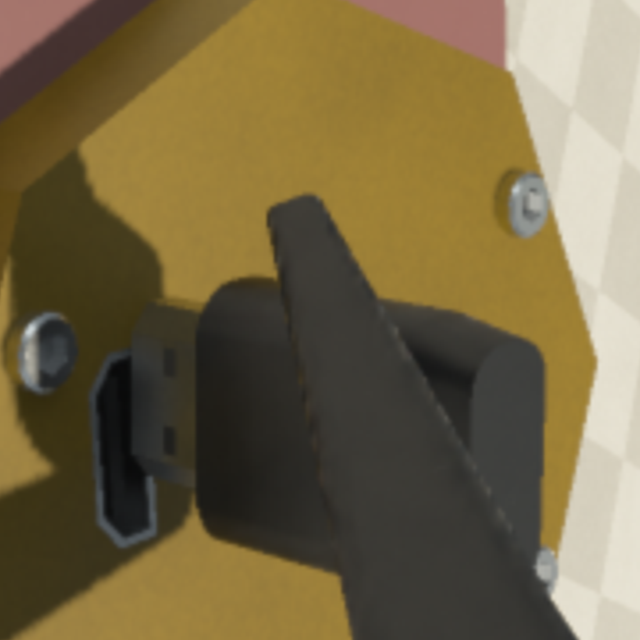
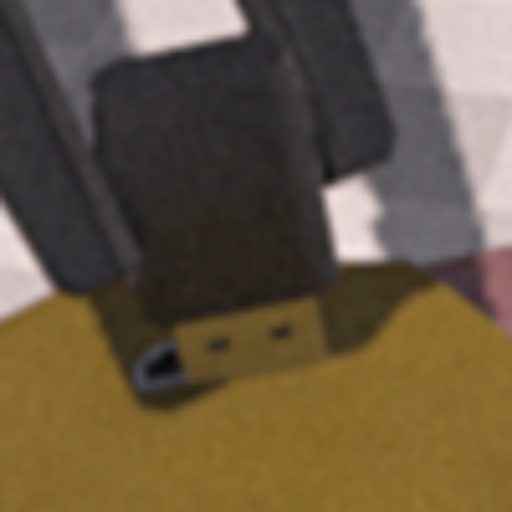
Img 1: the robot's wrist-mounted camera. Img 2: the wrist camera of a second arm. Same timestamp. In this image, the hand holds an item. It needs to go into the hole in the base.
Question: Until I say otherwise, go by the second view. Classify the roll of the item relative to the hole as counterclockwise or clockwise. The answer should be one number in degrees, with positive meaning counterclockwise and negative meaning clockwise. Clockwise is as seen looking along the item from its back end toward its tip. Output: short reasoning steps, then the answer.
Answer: Across its tip, its midline runs from [188, 373] to [326, 345]
Matched to the hole, that would run from [188, 376] to [325, 342]
So it's rolled about 4° clockwise
Final answer: -4
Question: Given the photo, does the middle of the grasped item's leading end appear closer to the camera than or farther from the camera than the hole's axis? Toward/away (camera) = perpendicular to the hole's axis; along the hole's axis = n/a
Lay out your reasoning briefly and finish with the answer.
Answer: The second view: tip at [257, 359], hole at [211, 352]
The first view: tip at [150, 387], hole at [122, 449]
Let g be the gap along the axis, d the offset away from the second view's camera, and s the offset to the right in the second view
s ≈ 4.3 mm
In the second view it looks -1.7 mm out along the axis: 0.81 g + 0.59 d - 0.01 s = -1.7
In the first view it looks 1.0 mm out along the axis: 0.72 g - 0.63 d - 0.29 s = 1.0
Solving: g = 0.3 mm, d = -3.2 mm
Final answer: Closer
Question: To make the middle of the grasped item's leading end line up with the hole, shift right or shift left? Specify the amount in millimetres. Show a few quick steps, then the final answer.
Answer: Tip at [257, 359], hole at [211, 352]
Gap along the axis ≈ 0.3 mm
Pushed straight in, it lands at [257, 361]
Its miss has a component of 42.7 px right
Scale that way ≈ 10.0 px/mm
Offset = 42.7 / 10.0 = 4.3 mm
Final answer: 4.3 mm left
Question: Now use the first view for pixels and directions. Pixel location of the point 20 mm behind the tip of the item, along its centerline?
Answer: [347, 434]
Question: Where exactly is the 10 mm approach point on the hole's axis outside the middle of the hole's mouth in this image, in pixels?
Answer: [215, 472]
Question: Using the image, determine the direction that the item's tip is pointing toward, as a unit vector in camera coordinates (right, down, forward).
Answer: [-0.69, -0.13, 0.71]
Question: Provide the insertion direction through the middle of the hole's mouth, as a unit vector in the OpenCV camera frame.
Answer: [-0.69, -0.11, 0.71]
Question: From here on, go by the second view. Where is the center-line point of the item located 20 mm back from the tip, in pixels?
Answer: [216, 193]
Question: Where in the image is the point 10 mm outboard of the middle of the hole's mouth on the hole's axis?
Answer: [192, 272]
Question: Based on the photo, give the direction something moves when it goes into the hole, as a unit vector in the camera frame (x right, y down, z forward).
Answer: [0.09, 0.73, 0.68]
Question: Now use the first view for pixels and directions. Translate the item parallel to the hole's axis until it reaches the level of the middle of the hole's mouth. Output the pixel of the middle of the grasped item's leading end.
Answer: [147, 387]
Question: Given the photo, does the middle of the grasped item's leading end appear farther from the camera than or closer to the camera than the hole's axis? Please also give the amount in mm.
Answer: 1.3 mm farther
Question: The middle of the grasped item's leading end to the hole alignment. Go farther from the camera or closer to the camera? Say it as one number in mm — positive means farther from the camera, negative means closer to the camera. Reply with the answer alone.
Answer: -1.3
